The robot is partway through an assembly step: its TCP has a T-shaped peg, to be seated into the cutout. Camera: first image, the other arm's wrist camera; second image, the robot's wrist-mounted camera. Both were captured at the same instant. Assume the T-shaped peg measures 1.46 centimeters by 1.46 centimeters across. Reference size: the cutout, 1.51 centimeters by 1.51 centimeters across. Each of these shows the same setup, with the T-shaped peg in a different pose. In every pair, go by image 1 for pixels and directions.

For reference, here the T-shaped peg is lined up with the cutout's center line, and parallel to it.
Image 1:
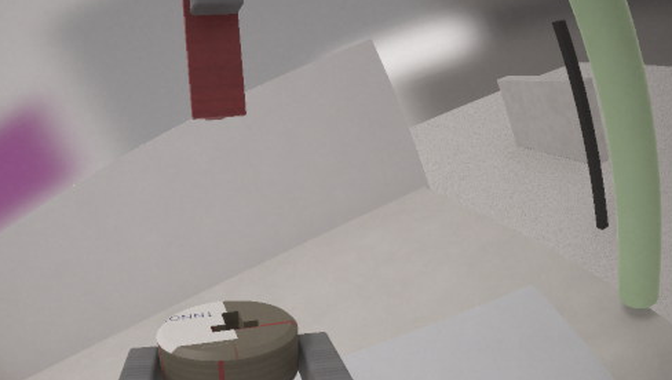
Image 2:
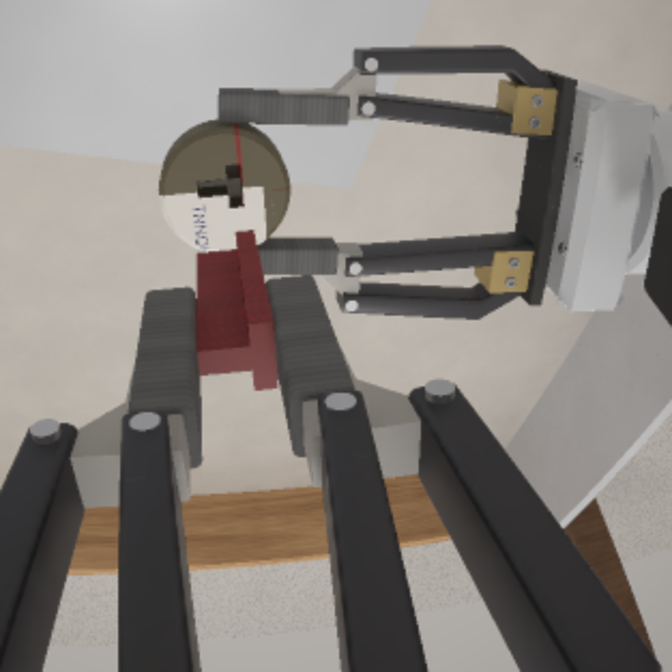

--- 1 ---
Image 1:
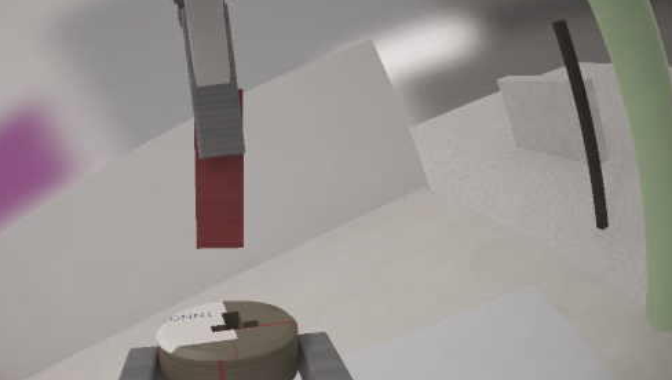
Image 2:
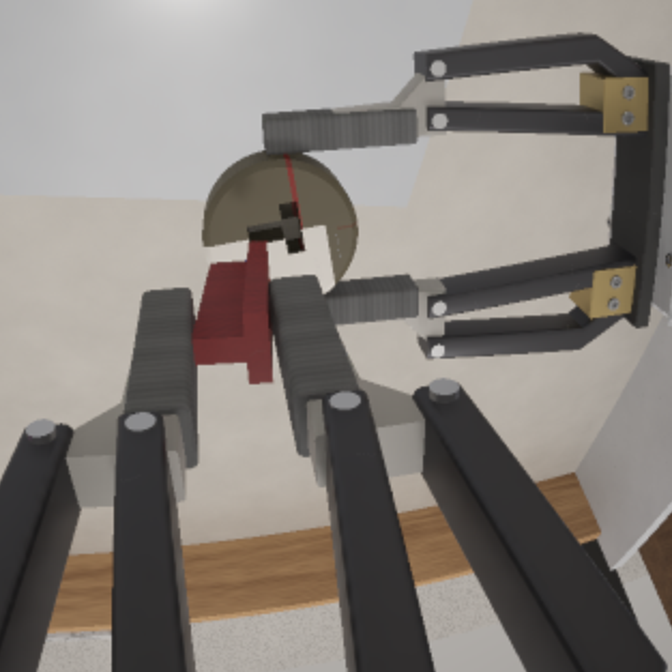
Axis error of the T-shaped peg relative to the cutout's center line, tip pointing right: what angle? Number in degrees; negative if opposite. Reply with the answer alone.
-4

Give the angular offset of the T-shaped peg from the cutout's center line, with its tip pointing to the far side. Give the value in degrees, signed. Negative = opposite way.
-3

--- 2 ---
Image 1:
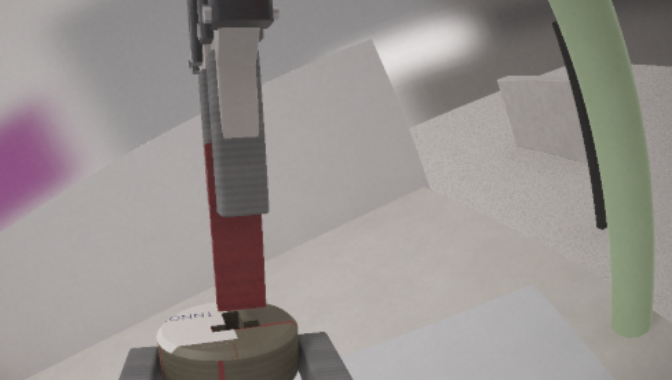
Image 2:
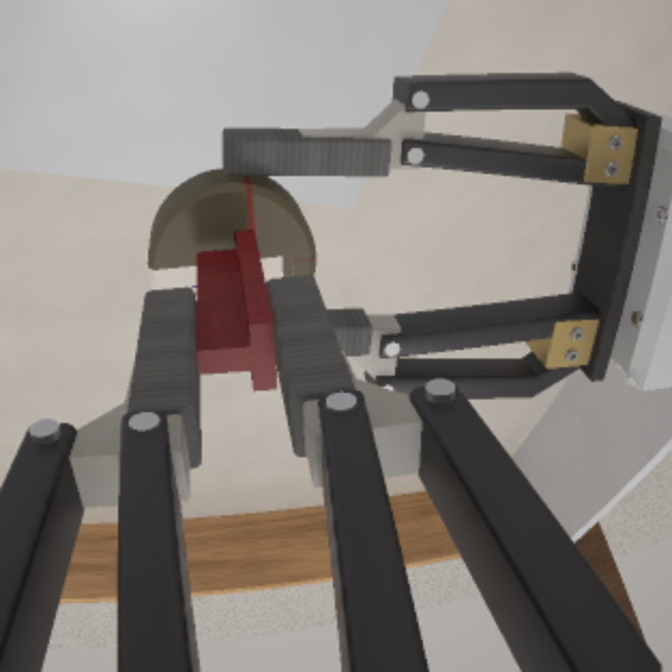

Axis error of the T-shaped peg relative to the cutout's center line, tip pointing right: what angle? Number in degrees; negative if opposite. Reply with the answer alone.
0

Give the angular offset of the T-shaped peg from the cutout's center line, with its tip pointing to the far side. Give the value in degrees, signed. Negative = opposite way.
-1
